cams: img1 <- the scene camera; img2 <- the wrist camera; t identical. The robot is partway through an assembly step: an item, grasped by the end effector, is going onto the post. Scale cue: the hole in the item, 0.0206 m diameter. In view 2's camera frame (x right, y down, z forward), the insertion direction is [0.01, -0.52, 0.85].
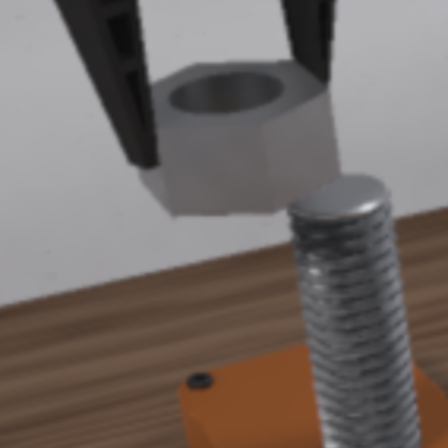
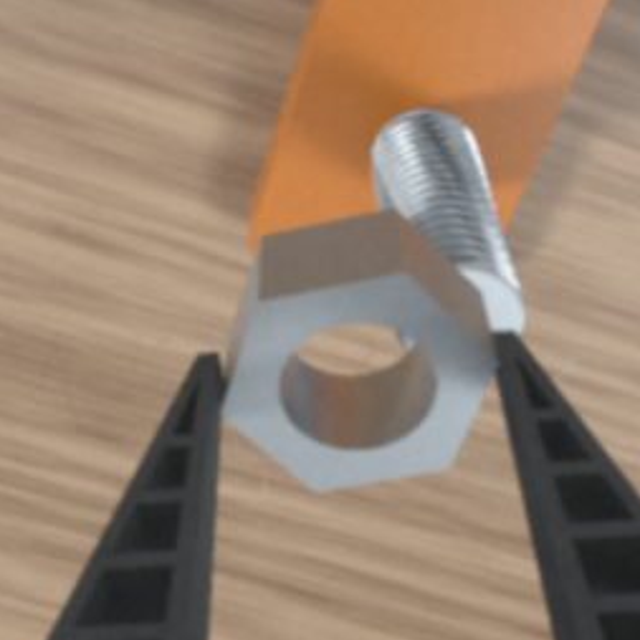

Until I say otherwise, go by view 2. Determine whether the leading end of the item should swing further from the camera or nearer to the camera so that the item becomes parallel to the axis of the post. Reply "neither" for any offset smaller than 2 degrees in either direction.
neither
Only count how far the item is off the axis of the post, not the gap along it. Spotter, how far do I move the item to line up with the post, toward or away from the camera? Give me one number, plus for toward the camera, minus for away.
-8 mm
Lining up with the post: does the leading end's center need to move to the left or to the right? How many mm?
15 mm right
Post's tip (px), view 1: [337, 192]
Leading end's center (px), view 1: [241, 179]
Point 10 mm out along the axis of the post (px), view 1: [330, 143]
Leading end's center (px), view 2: [352, 316]
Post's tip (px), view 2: [459, 322]
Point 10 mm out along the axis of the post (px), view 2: [468, 362]
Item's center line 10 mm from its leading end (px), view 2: [355, 357]
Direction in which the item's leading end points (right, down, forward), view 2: [0.01, -0.52, 0.85]
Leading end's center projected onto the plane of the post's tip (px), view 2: [350, 290]
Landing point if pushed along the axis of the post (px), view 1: [246, 212]
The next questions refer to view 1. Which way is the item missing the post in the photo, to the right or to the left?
It's missing it to the left.
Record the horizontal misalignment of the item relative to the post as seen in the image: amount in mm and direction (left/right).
17 mm left
